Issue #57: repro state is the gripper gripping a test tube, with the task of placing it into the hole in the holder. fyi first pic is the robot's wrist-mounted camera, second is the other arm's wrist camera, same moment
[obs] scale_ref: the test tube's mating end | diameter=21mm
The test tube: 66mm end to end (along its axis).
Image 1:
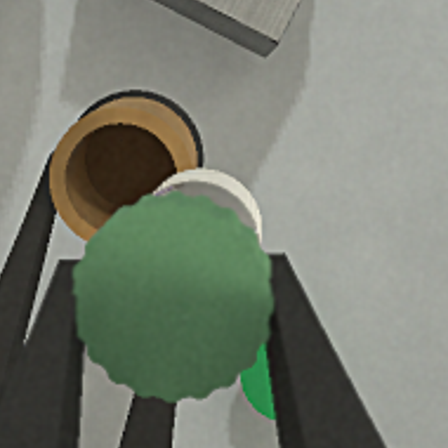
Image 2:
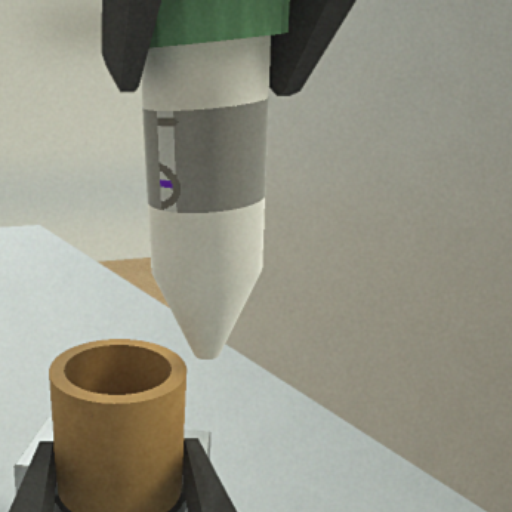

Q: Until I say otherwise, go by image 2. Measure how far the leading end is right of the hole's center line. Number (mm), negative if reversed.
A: 18.5

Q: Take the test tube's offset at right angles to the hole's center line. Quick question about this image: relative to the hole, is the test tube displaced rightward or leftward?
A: It's displaced rightward.

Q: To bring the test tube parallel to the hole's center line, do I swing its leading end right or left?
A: left

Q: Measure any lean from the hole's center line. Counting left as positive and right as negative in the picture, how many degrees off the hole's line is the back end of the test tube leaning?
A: 3.6°

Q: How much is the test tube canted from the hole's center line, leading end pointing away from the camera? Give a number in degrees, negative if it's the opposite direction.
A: 1.8
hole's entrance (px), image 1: (120, 179)
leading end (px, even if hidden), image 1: (210, 207)
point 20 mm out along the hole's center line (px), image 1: (109, 196)
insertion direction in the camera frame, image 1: [0.08, -0.09, 0.99]
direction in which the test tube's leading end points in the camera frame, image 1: [0.15, -0.09, 0.98]
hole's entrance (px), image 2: (117, 367)
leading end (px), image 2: (206, 353)
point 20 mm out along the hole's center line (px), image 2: (116, 277)
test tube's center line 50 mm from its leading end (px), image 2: (204, 93)
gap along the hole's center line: 3.0 mm
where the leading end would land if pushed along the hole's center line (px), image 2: (206, 366)
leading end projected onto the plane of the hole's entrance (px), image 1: (210, 205)

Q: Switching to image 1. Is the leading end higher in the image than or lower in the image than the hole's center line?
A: lower

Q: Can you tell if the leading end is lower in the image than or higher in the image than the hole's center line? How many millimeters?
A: lower, 4.9 mm
